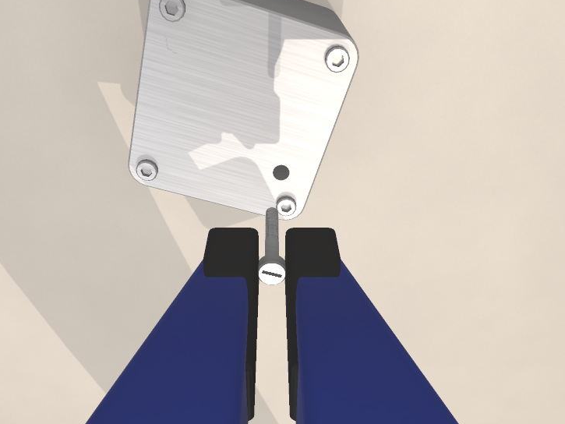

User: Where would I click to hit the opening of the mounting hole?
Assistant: (281, 172)
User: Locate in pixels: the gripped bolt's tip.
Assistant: (271, 212)
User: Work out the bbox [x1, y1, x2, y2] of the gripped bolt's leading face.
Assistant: [265, 206, 278, 218]
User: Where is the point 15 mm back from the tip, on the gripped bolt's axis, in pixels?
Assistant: (271, 248)
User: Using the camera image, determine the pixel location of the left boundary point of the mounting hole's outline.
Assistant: (272, 172)
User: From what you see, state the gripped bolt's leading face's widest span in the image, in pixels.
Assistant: 13
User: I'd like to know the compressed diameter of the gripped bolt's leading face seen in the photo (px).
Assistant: 11
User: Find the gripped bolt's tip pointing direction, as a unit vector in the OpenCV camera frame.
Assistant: [0.00, -0.58, 0.82]
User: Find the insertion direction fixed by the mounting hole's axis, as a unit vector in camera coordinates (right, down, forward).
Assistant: [0.00, -0.58, 0.82]
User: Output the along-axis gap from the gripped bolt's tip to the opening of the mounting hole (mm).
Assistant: 25
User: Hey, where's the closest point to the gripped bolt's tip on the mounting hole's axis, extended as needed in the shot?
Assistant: (282, 218)
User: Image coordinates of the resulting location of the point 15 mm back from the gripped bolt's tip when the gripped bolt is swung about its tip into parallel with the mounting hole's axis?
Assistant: (271, 248)
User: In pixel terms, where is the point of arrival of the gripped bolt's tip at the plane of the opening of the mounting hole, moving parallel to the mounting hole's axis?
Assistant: (271, 167)
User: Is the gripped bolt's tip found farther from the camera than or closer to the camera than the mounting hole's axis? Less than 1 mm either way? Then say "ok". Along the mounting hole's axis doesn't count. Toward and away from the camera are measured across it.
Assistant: Closer
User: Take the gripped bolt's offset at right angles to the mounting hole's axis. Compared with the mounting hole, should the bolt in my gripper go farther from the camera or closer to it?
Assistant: It should go farther from the camera.
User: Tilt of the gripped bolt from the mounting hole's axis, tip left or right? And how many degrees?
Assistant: 0 deg
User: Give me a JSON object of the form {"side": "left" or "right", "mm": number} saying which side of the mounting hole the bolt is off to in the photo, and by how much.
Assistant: {"side": "left", "mm": 3}
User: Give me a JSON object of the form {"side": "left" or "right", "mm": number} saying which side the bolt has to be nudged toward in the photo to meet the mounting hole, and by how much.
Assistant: {"side": "right", "mm": 3}
